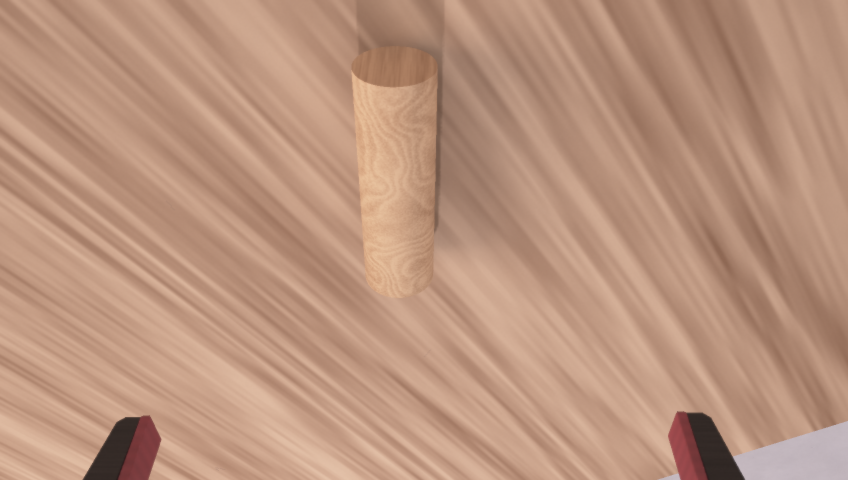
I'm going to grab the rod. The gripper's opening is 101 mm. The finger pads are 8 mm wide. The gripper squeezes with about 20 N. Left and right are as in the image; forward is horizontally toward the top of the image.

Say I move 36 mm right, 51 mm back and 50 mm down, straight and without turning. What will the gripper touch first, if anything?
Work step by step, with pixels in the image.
Path of the gripper's tip: [411, 424] to [540, 378]
Height above the table: 95 mm to 46 mm
Nothing is in the way.
Answer: Nothing
